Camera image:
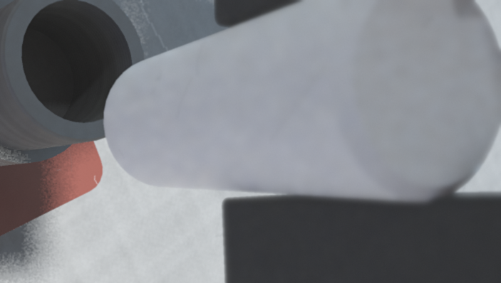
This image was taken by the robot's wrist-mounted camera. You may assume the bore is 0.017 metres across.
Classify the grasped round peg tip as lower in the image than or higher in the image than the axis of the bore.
Lower
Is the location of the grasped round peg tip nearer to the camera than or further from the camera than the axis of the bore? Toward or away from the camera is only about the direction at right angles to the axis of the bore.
Further
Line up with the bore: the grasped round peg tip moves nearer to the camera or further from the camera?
Nearer
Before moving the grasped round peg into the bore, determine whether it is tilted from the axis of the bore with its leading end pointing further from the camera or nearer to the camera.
Further
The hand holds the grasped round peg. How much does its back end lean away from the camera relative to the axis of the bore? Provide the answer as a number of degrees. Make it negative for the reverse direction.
-11
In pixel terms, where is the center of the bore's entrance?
(80, 61)
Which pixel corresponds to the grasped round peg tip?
(162, 123)
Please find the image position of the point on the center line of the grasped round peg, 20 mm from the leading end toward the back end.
(245, 110)
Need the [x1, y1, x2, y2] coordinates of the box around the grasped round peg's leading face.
[108, 67, 211, 179]
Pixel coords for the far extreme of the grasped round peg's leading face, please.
(209, 109)
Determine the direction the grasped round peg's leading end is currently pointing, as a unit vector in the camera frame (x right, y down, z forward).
[-0.47, 0.00, 0.88]
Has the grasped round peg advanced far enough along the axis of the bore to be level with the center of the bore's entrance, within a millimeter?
No
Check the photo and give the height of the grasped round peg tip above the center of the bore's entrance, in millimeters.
12.2
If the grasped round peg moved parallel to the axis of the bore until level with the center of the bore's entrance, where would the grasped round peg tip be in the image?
(112, 131)
